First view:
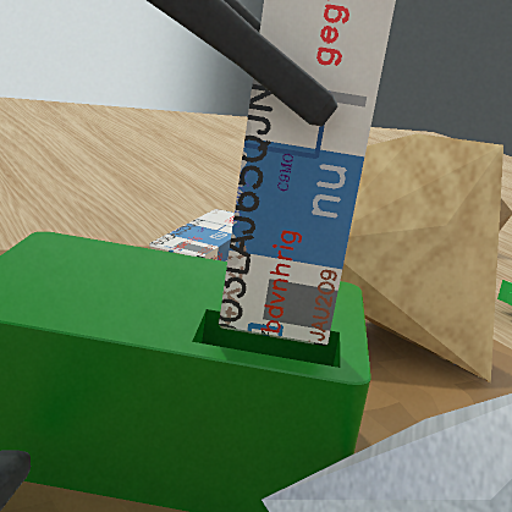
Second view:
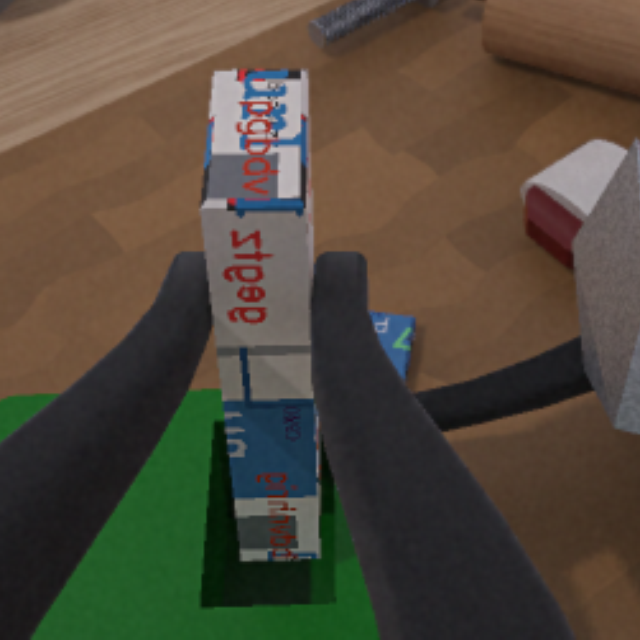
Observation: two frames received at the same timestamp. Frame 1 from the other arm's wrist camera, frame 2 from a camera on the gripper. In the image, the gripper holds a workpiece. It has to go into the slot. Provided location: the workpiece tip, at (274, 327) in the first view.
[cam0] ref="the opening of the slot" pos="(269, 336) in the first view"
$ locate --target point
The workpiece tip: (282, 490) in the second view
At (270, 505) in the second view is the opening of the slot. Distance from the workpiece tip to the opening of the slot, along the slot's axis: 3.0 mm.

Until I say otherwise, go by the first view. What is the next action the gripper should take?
It's lined up and straight, so guide it straight in.
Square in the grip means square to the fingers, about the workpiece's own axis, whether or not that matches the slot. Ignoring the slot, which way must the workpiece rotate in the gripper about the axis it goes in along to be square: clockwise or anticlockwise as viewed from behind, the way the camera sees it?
clockwise
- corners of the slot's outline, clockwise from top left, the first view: (206, 309), (339, 332), (340, 367), (191, 341)
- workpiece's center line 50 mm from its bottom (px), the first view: (315, 81)
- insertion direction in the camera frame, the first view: [-0.14, 0.92, 0.36]
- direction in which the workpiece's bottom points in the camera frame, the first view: [-0.14, 0.92, 0.37]
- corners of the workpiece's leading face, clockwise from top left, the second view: (252, 429), (315, 428), (315, 556), (246, 558)
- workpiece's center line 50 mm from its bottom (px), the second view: (266, 268)
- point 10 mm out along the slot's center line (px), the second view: (267, 468)
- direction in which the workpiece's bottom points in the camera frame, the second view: [0.00, 0.78, 0.62]
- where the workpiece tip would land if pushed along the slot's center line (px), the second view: (283, 501)
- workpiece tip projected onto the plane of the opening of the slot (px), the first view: (272, 340)
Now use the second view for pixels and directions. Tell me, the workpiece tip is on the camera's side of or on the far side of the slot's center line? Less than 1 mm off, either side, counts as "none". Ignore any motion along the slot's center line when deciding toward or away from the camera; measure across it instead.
none
